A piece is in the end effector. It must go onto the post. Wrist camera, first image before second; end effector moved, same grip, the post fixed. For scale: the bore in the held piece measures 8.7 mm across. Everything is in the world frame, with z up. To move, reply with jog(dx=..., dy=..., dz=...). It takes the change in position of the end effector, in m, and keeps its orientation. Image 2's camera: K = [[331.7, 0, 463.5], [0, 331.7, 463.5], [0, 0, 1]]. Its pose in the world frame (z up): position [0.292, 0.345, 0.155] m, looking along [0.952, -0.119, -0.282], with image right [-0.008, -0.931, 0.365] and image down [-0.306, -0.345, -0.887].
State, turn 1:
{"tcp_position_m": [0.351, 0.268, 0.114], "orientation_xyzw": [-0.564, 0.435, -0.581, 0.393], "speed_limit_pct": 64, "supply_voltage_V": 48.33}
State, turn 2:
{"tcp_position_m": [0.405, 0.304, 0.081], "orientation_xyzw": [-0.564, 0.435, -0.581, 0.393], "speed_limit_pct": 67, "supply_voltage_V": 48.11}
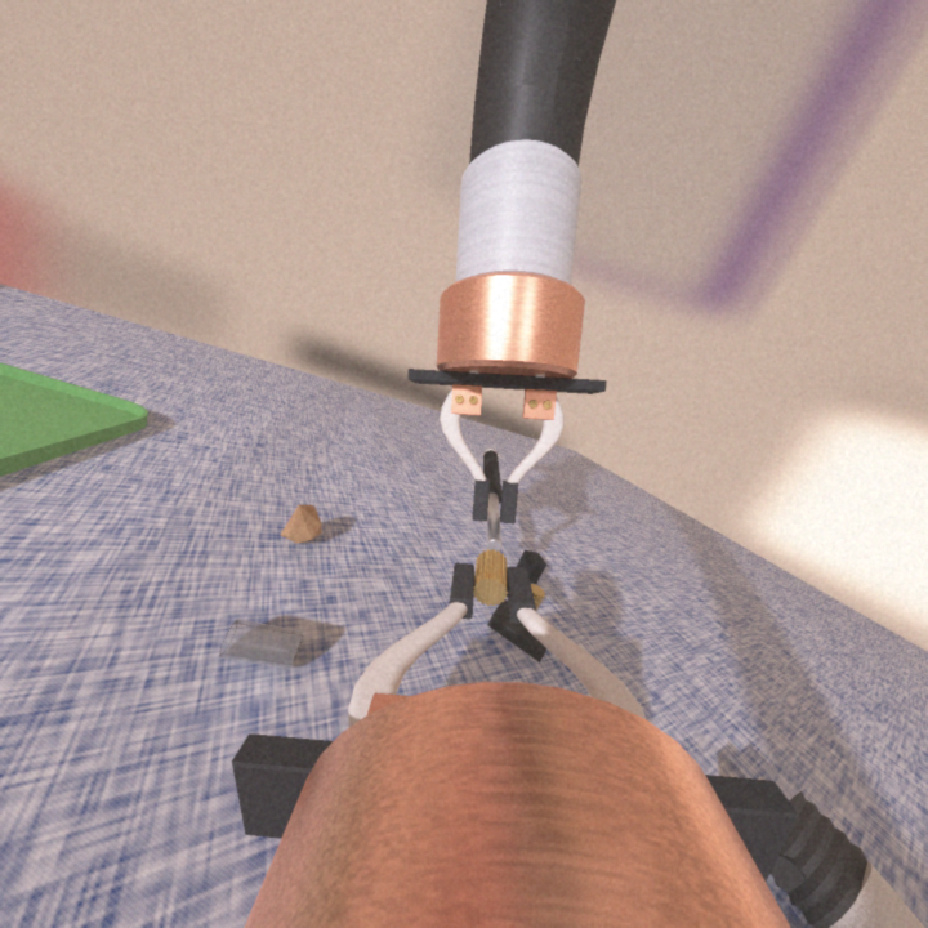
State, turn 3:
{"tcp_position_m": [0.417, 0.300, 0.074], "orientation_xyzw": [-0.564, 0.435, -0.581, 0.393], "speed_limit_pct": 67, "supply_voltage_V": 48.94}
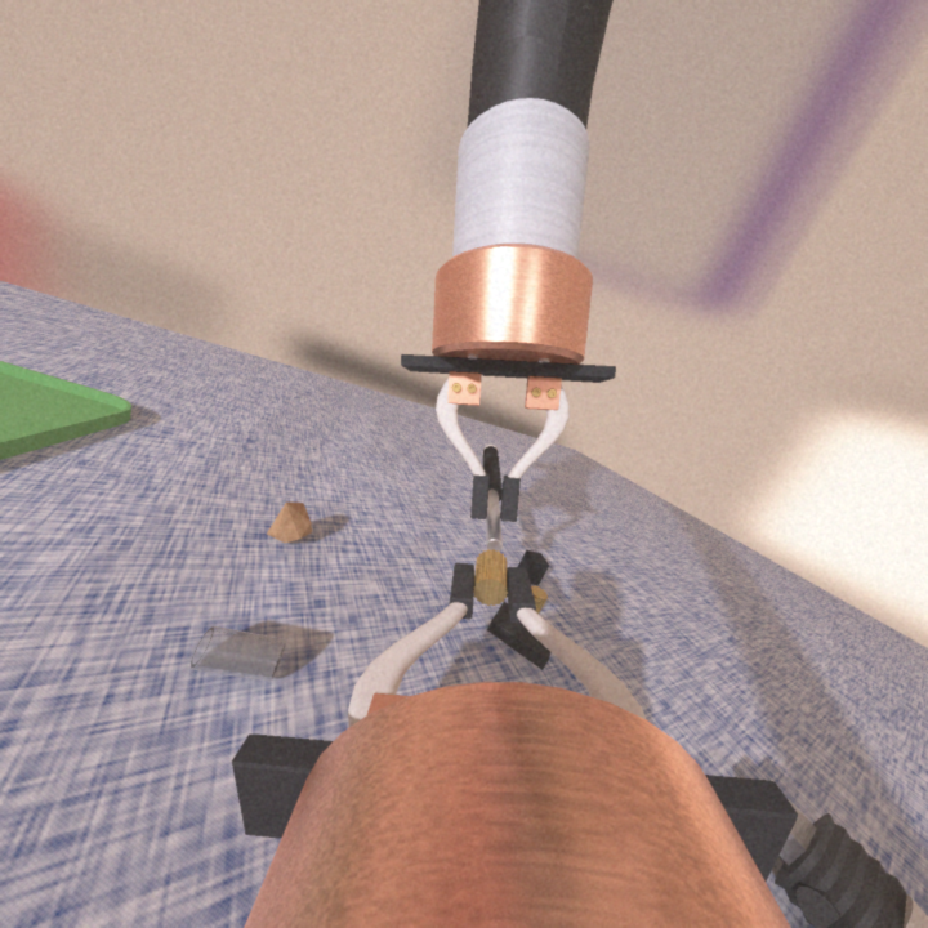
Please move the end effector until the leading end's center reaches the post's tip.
jog(dx=0.012, dy=-0.002, dz=0.001)
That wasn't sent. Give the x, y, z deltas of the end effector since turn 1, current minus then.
[0.066, 0.032, -0.040]
